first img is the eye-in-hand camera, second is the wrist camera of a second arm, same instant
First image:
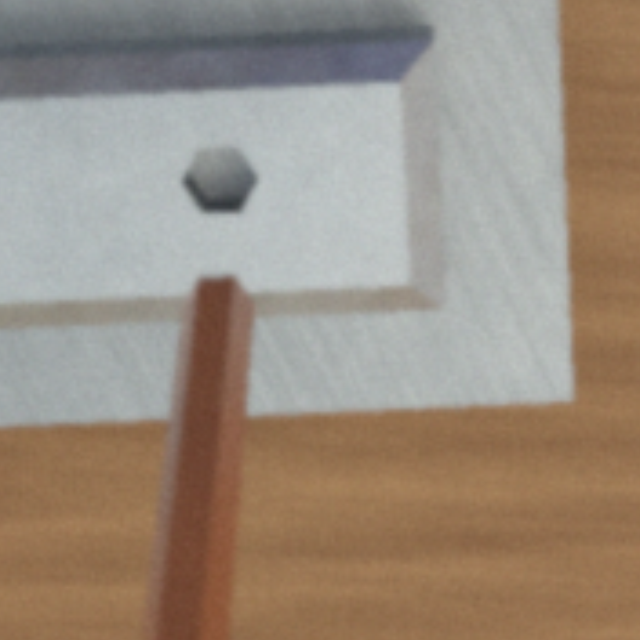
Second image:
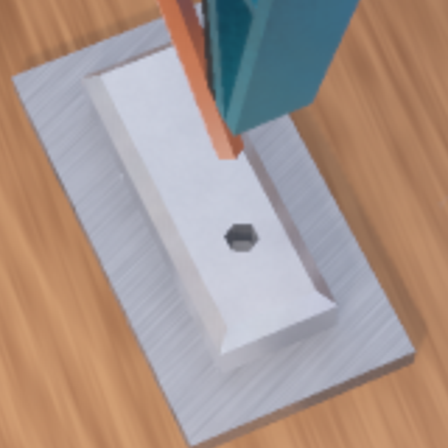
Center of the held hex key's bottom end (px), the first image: (219, 303)
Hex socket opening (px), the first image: (220, 180)
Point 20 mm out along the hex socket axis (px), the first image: (198, 260)
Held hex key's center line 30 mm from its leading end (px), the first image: (190, 577)
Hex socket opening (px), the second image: (241, 237)
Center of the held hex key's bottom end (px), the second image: (228, 147)
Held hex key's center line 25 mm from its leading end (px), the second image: (186, 33)
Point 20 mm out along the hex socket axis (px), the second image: (237, 150)
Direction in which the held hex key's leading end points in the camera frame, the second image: [0.16, 0.31, 0.94]
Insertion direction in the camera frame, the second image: [0.02, 0.38, 0.92]
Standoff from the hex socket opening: 23.2 mm
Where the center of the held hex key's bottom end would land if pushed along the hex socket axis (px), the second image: (233, 250)
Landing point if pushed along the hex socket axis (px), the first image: (241, 206)

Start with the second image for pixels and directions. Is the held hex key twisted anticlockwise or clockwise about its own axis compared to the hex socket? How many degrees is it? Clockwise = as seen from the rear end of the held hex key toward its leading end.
Anticlockwise, 1°

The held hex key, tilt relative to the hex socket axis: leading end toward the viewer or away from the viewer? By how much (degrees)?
Away, 4°

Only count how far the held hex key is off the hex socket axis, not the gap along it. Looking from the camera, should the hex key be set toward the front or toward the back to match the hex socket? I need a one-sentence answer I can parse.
It should be set toward the back.

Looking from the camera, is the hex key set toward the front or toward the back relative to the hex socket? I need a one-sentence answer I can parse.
It is set toward the front.

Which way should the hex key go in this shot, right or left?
It should go right.

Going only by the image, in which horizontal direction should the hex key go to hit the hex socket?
Rightward

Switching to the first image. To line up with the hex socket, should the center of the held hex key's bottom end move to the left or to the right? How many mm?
Left, 1.2 mm

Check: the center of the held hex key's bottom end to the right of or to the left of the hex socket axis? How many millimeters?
Right, 1.2 mm

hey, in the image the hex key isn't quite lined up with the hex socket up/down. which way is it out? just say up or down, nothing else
down

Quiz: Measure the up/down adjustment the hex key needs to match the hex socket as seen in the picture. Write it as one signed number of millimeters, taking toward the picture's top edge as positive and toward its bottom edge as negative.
+1.4 mm
